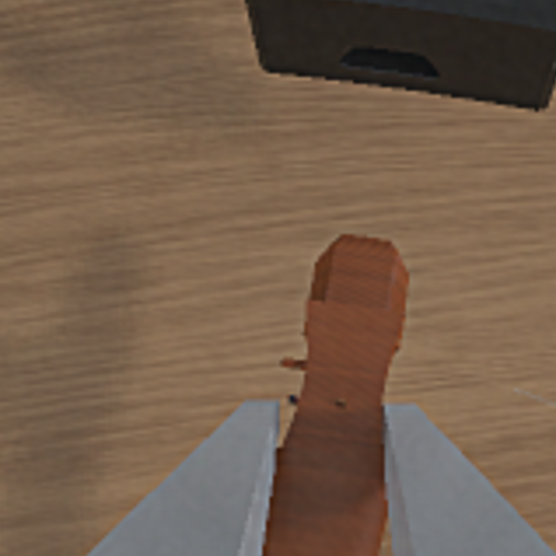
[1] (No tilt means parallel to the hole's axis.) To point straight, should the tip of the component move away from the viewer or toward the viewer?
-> toward
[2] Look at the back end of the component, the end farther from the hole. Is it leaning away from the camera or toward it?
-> Toward it
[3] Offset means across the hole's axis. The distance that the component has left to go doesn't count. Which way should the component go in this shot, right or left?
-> It should go left.
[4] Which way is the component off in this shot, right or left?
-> It's off to the right.
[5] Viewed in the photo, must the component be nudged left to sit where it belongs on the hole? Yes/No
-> Yes
